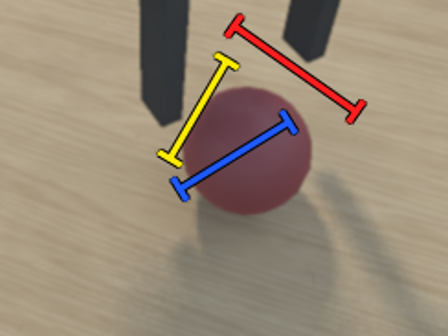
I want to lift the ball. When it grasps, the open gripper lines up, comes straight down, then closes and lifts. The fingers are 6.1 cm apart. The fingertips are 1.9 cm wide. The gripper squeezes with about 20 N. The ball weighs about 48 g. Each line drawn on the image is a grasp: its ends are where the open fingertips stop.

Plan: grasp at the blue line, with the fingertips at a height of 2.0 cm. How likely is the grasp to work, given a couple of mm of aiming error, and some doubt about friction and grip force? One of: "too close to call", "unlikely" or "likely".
likely
